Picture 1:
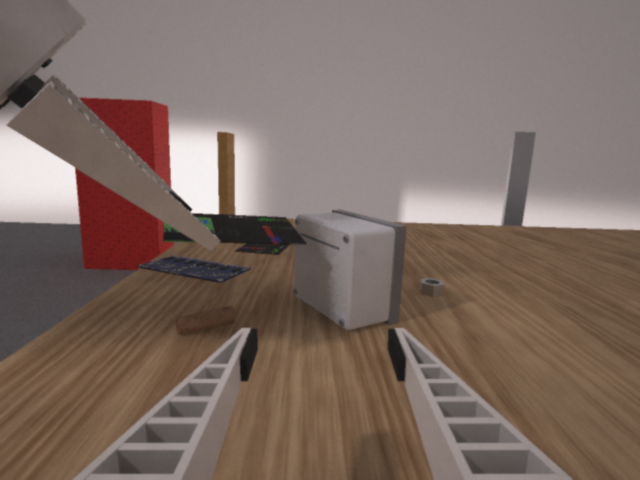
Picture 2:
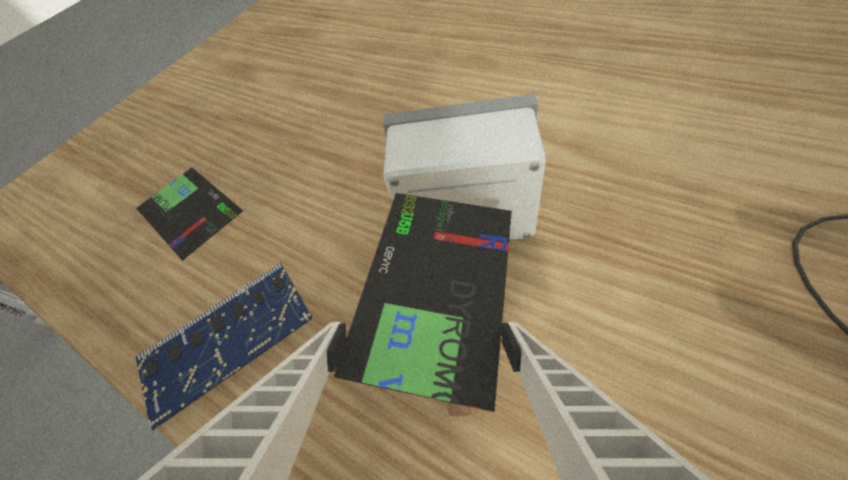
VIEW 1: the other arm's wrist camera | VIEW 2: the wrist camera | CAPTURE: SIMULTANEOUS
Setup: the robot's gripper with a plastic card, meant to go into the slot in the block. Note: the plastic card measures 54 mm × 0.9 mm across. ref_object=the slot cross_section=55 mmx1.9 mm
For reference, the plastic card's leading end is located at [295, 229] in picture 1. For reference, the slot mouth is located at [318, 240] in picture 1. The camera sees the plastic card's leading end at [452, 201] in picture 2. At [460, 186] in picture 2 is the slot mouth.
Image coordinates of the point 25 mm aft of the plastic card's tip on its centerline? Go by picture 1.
[260, 228]
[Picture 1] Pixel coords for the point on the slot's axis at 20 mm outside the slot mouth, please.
[293, 243]
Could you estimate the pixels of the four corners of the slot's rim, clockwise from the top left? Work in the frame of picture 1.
[300, 232], [339, 247], [338, 250], [300, 235]
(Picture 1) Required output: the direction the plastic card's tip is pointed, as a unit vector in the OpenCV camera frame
[0.93, 0.02, 0.37]
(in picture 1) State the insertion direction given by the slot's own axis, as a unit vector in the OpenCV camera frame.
[0.85, -0.08, 0.52]
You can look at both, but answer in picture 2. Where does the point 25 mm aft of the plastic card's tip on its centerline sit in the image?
[443, 245]
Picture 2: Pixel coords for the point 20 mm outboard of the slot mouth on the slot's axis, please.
[462, 218]
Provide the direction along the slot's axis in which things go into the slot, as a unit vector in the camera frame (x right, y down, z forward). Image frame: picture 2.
[0.01, -0.83, 0.56]
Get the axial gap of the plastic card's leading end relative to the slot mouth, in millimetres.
17 mm
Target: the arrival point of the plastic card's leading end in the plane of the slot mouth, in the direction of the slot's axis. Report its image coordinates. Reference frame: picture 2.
[451, 175]
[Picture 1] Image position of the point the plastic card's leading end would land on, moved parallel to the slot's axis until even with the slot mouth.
[316, 228]
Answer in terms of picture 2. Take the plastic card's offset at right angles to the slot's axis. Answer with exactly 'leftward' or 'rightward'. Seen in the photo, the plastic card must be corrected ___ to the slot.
rightward
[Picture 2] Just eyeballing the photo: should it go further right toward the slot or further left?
It should go further right.
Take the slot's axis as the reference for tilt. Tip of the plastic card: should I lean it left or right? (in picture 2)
Left.
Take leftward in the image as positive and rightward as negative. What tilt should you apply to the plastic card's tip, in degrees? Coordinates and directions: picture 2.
10.9°
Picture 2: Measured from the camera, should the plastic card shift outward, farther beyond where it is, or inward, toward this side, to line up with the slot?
Outward
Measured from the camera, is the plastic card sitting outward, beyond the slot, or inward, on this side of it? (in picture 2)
Inward
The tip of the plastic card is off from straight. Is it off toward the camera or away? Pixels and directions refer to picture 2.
away
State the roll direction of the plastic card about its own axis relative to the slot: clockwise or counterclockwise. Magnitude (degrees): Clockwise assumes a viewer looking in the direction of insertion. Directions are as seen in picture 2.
clockwise, 9.4 degrees
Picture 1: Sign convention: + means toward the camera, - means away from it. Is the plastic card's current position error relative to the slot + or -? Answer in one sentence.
The error is -.
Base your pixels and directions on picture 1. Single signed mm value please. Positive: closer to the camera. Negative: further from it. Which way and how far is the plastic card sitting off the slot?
-1
